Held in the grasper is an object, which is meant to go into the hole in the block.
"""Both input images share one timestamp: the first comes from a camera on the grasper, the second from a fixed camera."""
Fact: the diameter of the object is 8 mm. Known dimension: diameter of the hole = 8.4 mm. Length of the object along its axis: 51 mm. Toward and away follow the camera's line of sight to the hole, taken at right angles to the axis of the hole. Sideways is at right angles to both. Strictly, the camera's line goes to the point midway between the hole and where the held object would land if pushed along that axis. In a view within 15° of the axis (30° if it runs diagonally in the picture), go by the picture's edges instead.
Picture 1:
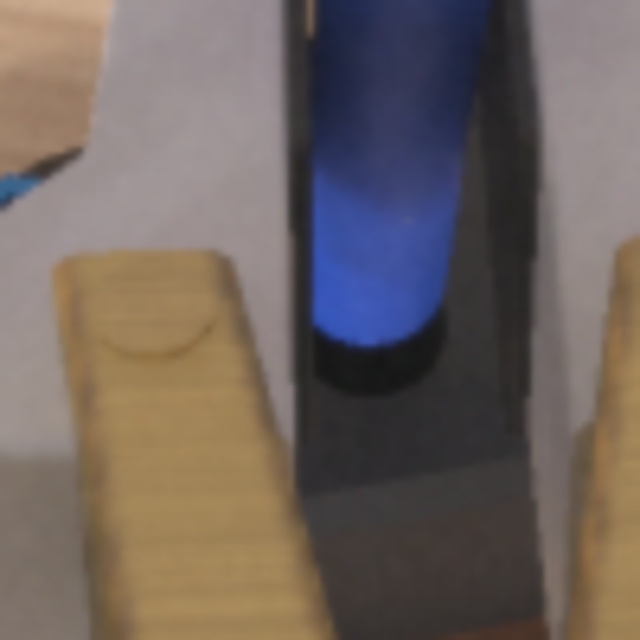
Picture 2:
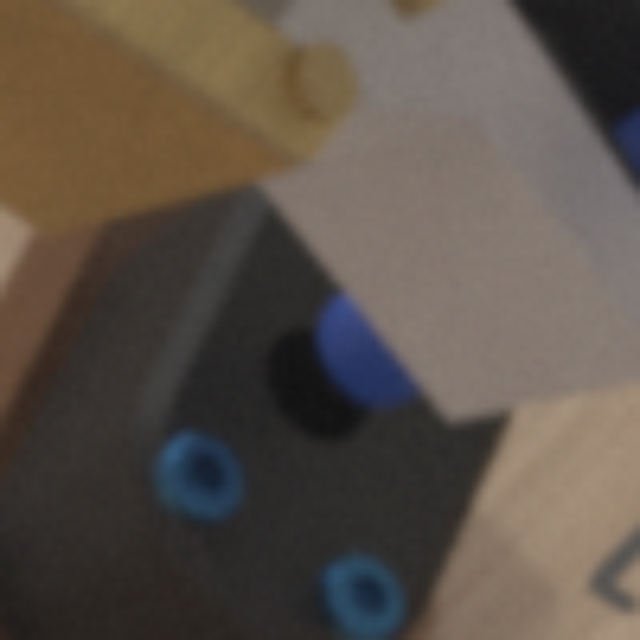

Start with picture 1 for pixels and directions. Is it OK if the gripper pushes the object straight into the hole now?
No. Tilt the object's back end 2.9 degrees to the left, pivoting on its tip. Then push it straight in.
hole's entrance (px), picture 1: (370, 323)
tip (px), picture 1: (368, 272)
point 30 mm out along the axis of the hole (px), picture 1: (371, 57)
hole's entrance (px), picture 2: (318, 385)
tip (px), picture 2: (372, 349)
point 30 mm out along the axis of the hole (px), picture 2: (579, 203)
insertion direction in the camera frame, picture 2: [-0.42, 0.44, 0.79]
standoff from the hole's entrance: 0.0063 m
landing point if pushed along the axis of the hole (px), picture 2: (320, 385)
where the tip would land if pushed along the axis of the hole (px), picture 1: (368, 321)
